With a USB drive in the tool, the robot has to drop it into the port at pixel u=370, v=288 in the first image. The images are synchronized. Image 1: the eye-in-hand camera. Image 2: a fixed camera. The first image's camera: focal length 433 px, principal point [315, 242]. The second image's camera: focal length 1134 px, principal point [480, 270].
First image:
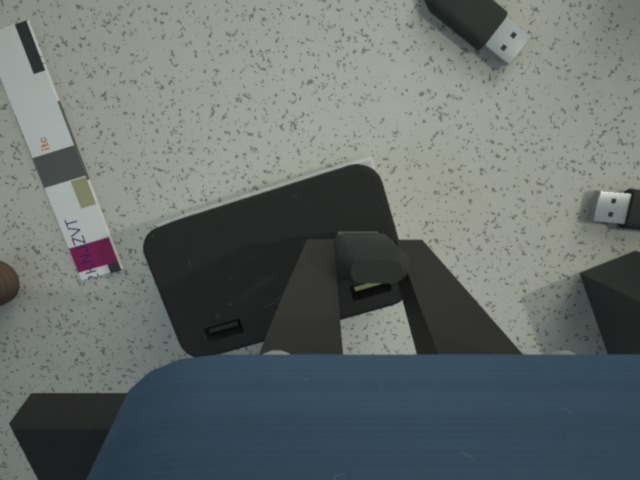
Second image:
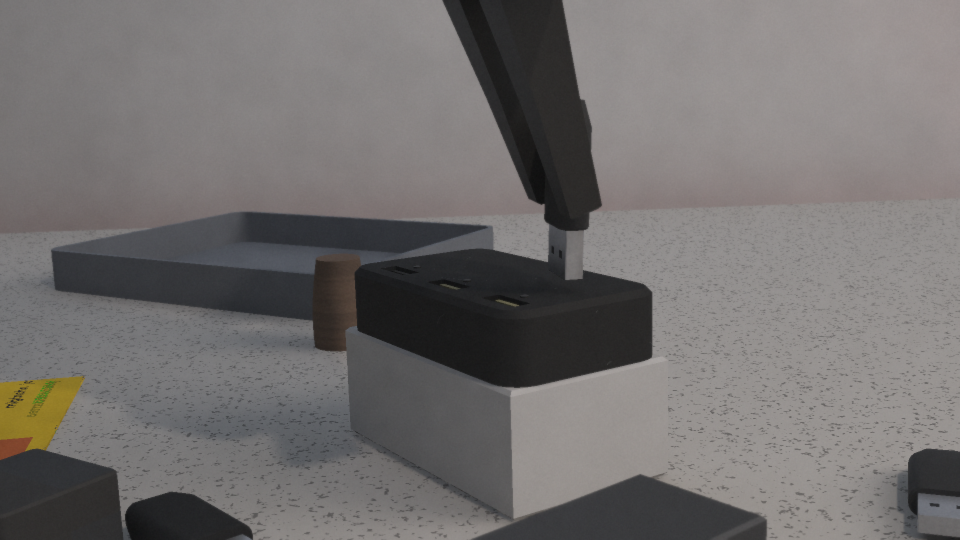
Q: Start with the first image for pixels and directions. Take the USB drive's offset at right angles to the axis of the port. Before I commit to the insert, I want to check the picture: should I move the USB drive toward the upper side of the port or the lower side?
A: Move it toward the lower side in the picture.

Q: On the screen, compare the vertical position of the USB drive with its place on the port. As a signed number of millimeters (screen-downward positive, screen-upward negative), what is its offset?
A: -16.4 mm

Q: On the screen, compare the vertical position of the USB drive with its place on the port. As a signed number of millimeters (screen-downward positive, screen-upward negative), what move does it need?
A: +16.4 mm

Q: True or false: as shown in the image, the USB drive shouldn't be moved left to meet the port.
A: True

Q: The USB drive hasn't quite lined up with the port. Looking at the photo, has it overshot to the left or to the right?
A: It has overshot to the left.

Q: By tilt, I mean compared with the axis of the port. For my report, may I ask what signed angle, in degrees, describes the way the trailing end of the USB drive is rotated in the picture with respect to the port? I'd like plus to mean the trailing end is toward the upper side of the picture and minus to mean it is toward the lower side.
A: +2°

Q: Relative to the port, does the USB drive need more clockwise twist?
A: No.

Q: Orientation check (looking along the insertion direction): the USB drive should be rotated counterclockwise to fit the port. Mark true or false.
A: True

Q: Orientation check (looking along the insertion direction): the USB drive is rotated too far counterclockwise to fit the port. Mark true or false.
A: False

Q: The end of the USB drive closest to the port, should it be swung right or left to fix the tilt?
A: It should be swung right.

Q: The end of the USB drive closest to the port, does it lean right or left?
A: It leans left.

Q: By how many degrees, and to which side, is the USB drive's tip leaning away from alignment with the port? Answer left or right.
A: 2 degrees, left
